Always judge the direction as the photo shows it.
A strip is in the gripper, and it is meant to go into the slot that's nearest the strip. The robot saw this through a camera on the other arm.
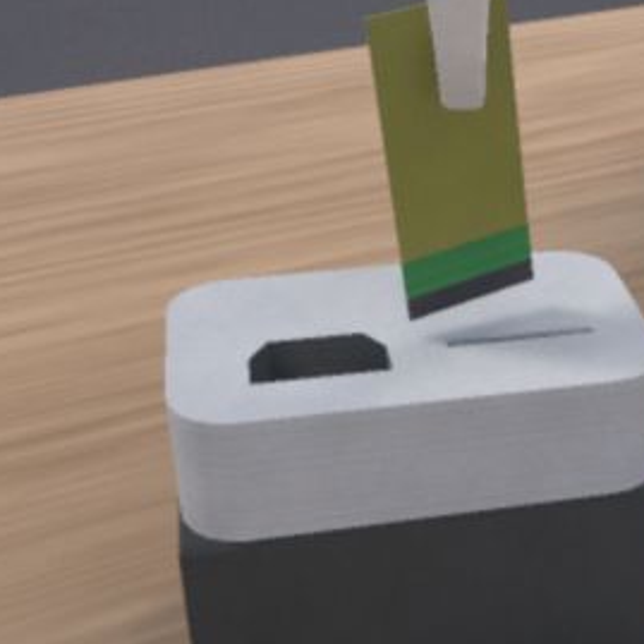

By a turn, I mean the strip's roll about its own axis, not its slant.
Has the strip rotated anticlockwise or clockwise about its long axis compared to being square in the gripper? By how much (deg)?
Anticlockwise, 30 degrees
